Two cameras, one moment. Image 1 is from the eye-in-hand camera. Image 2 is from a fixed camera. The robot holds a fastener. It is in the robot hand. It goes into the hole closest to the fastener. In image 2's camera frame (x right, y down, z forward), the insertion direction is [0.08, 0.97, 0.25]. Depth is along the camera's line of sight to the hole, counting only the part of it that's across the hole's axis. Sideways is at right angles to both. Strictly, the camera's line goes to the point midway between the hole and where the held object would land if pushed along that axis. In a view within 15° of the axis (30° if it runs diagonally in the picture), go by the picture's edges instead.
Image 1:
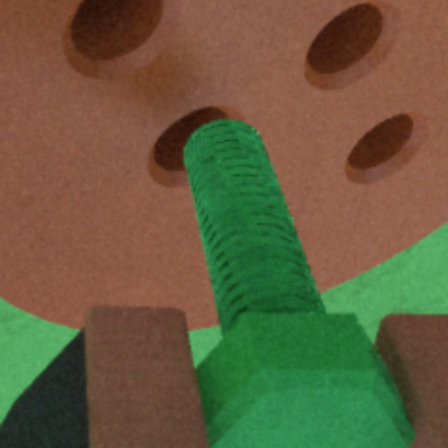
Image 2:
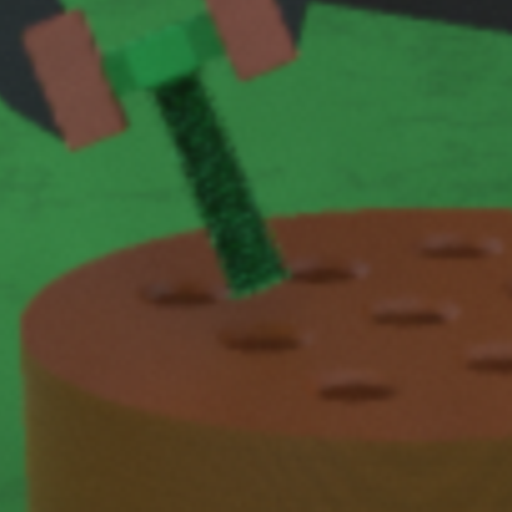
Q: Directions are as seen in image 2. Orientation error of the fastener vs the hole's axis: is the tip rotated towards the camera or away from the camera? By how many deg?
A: towards, 11°
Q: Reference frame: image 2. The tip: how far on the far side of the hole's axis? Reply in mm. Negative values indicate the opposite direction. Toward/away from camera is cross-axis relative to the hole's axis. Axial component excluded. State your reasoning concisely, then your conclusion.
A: Image 2: tip at (260, 287), hole at (264, 337)
Image 1: tip at (223, 150), hole at (197, 147)
Let g be the gap along the axis, d the offset away from image 2's camera, and s the offset to the right in image 2
s ≈ -0.4 mm
In image 2 it looks 7.2 mm out along the axis: 0.95 g + 0.3 d = 7.2
In image 1 it looks 2.0 mm out along the axis: 0.81 g - 0.5 d + 0.29 s = 2.0
Solving: g = 5.9 mm, d = 5.3 mm
Answer: 5.3
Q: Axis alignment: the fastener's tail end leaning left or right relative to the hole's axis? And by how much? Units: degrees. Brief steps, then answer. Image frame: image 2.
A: Tip at (260, 287)
30 mm back along its center line: (181, 98)
If it were straight, that would be at (254, 87)
The difference has a component of 73.5 px left
At about 6.95 px/mm, that's 73.5 / 6.95 = 10.6 mm
Its tail end leans asin(10.6 / 30) = 21° that way, so its tip points right
Answer: left, 21°
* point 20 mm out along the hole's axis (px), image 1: (282, 268)
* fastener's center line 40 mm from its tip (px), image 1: (308, 443)
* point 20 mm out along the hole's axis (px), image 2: (260, 204)
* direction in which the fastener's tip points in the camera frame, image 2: [0.39, 0.92, -0.01]
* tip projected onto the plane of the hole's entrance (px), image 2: (262, 326)
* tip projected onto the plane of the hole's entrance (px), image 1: (200, 118)
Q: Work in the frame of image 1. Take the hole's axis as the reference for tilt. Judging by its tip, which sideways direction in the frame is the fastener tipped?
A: Right
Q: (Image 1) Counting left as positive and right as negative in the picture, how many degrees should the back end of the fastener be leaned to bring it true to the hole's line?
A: -12°
